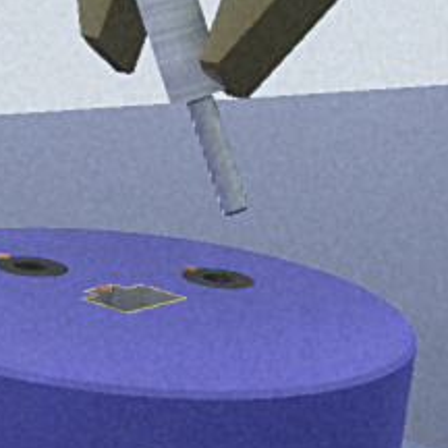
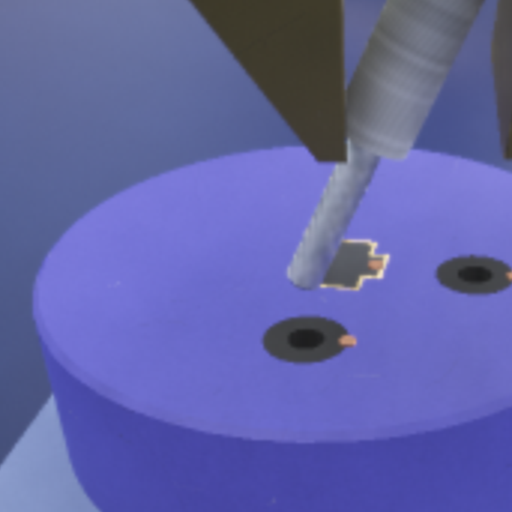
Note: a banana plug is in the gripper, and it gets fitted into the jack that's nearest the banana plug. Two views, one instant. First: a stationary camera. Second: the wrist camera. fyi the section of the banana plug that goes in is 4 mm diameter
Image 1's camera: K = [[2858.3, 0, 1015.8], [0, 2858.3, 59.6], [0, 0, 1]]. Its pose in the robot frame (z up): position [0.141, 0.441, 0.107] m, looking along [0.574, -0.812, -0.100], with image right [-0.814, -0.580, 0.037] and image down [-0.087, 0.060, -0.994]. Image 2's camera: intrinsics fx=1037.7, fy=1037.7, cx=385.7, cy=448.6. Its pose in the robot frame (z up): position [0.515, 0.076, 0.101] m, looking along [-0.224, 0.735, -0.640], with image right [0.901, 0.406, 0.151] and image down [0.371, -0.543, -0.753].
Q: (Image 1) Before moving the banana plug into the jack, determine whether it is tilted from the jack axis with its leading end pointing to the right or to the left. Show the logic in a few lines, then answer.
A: Leading end at [236, 212]
30 mm back along its center line: [173, 17]
If it were straight, that would be at [265, 14]
The difference has a component of 90.6 px to the left
At about 7.13 px/mm, that's 90.6 / 7.13 = 12.7 mm
Its rear end leans asin(12.7 / 30) = 25° that way, so its leading end points to the right
=> right
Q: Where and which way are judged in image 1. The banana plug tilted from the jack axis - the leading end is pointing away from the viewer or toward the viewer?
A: toward
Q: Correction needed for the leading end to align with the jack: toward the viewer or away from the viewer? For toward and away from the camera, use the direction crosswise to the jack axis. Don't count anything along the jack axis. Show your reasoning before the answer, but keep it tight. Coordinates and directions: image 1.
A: Image 1: leading end at [236, 212], jack at [218, 278]
Image 2: leading end at [301, 283], jack at [305, 339]
Let g be the gap along the axis, d the offset away from image 1's camera, and s the offset to the right in image 1
s ≈ 1.3 mm
In image 1 it looks 9.9 mm out along the axis: 0.96 g + 0.27 d = 9.9
In image 2 it looks 6.2 mm out along the axis: 0.84 g - 0.51 d - 0.18 s = 6.2
Solving: g = 9.5 mm, d = 3.0 mm
=> toward
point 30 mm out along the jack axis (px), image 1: [246, 79]
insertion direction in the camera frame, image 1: [-0.18, 0.97, 0.15]
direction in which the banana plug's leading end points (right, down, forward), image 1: [0.27, 0.95, 0.13]
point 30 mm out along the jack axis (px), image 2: [291, 88]
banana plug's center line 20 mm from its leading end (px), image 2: [378, 120]
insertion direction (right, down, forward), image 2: [0.00, 0.78, 0.63]
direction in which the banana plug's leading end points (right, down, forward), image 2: [-0.43, 0.75, 0.51]
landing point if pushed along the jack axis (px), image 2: [305, 354]
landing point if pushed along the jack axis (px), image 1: [227, 274]
